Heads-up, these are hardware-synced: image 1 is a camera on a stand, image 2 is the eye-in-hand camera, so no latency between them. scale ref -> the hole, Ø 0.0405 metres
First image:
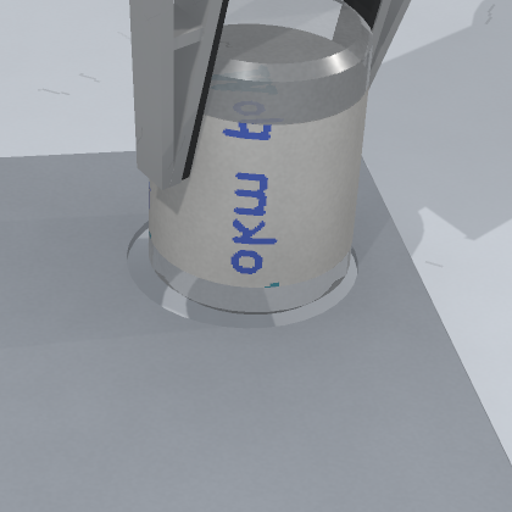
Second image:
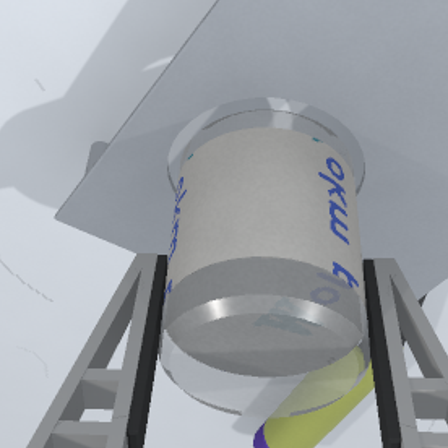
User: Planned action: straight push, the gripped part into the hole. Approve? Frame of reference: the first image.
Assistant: Yes. It's lined up and straight, so push it straight in.
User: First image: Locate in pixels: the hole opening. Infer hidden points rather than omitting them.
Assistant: [243, 258]
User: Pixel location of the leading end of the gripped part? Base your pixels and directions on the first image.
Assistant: [249, 261]
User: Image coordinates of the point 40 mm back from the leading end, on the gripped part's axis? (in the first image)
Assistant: [261, 56]
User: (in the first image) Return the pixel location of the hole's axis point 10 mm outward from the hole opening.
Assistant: [245, 210]
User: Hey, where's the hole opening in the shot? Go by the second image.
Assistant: [265, 172]
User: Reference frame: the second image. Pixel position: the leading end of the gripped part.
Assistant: [266, 167]
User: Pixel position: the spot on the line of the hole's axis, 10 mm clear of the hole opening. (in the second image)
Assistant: [265, 208]
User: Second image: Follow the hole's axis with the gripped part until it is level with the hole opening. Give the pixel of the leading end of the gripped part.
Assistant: [266, 166]
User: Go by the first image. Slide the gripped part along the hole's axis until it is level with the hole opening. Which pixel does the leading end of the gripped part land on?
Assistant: [249, 262]
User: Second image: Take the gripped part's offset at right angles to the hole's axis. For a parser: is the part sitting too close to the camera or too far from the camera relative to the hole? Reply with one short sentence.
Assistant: It is too close to the camera.
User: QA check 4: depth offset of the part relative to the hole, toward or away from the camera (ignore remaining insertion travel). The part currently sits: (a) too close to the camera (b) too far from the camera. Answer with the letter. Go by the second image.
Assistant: a
